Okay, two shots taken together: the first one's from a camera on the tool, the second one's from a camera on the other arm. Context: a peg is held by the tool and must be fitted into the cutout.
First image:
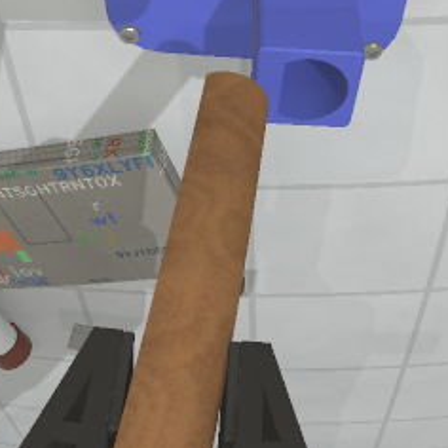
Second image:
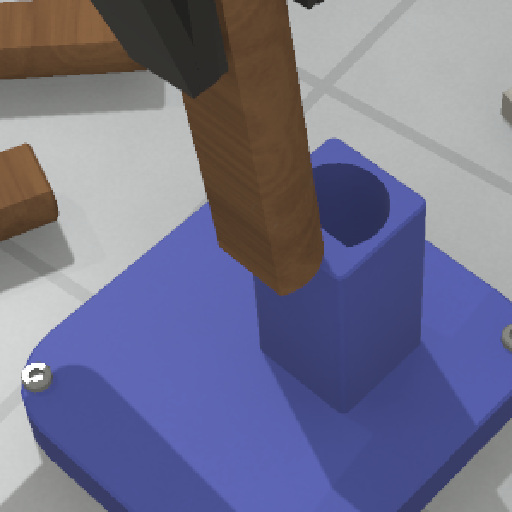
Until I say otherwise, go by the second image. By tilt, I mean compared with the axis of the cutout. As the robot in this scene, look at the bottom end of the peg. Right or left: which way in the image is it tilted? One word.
right
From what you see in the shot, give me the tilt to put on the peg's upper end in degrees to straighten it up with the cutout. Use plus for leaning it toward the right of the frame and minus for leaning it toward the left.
4°
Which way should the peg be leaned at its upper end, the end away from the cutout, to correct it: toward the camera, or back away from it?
Back away from it
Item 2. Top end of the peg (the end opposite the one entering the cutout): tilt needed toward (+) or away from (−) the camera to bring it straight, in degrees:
-4°
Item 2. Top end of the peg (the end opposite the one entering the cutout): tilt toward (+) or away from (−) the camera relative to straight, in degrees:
4°
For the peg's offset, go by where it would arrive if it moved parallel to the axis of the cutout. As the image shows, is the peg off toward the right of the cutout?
No
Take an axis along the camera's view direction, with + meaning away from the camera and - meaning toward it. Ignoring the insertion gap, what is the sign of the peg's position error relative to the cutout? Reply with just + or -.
-
